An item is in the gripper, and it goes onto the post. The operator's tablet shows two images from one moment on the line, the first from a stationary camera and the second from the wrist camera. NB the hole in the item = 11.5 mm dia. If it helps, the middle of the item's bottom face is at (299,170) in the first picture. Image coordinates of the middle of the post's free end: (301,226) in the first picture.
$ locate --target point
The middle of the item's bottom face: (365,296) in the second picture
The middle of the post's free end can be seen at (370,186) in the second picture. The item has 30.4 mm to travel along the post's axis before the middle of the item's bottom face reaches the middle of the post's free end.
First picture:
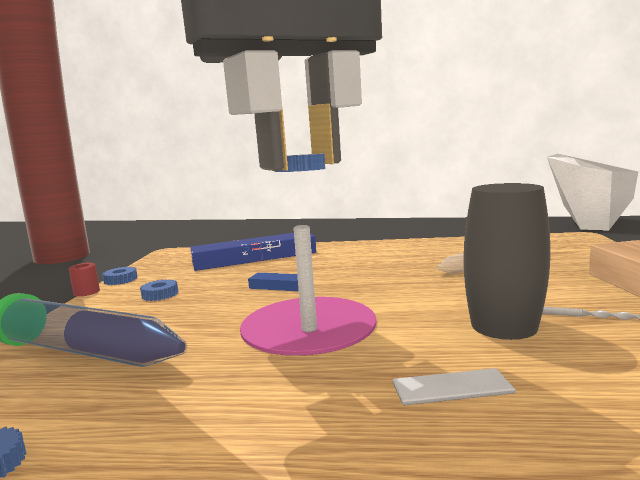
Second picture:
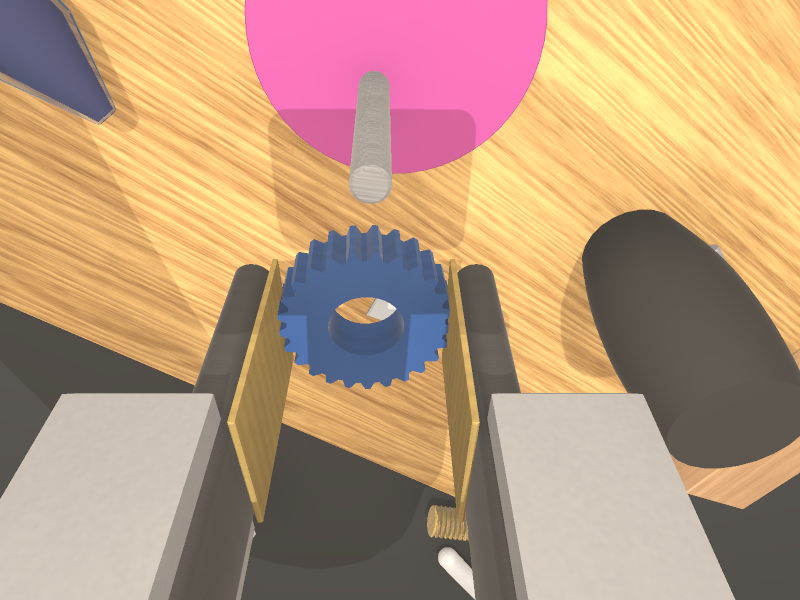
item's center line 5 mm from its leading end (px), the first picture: (299,160)
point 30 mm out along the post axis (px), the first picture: (297,170)
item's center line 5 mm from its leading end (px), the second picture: (366,315)
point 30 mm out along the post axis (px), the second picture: (367,277)
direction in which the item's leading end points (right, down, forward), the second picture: [-0.05, -0.60, 0.80]
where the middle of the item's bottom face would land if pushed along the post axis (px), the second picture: (369,202)
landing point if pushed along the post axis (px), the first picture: (304,227)
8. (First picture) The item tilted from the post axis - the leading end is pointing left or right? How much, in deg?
left, 1 deg
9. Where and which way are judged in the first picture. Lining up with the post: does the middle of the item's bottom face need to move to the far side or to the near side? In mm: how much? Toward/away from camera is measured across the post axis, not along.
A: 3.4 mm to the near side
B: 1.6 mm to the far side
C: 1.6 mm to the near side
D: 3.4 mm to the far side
D
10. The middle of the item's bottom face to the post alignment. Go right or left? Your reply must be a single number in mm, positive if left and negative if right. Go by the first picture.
1.4
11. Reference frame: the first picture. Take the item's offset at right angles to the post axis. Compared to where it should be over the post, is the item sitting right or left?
right
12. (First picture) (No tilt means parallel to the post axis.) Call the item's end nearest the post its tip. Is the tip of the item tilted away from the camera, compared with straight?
No
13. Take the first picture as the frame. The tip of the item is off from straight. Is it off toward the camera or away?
toward
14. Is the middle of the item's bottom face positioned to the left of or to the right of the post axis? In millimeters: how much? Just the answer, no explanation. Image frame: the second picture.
left, 0.1 mm
